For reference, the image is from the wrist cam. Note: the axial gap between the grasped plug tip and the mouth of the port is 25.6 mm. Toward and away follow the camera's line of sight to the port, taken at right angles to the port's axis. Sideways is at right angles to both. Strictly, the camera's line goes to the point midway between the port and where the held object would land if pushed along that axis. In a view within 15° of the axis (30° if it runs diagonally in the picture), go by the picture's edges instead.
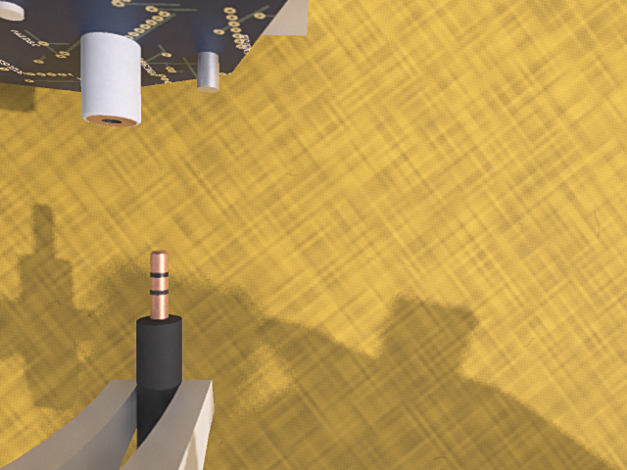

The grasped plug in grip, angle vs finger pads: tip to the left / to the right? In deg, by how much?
1.2° right

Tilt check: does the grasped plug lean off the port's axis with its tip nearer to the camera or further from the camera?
Nearer

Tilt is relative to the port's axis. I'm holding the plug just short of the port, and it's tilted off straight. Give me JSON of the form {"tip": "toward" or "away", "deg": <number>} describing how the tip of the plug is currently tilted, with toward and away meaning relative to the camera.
{"tip": "toward", "deg": 3.1}

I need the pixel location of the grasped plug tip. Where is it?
x=159, y=250

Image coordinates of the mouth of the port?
x=111, y=121

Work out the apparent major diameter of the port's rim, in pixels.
21

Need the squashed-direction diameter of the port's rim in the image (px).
4

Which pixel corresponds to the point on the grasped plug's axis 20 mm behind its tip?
x=159, y=348

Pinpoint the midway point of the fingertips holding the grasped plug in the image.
x=164, y=392

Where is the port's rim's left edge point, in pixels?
x=101, y=120

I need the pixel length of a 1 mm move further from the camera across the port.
1.2

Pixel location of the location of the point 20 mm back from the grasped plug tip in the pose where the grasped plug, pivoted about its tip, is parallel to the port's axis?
x=159, y=350

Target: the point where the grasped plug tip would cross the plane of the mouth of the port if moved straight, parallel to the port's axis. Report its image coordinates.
x=158, y=122

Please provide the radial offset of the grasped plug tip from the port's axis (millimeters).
8.8
